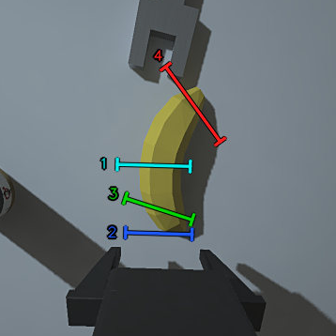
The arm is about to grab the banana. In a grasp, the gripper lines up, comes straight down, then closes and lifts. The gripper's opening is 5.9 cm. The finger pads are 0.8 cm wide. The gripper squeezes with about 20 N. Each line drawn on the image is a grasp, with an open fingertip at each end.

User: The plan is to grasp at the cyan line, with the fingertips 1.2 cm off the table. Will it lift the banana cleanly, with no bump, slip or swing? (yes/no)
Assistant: yes
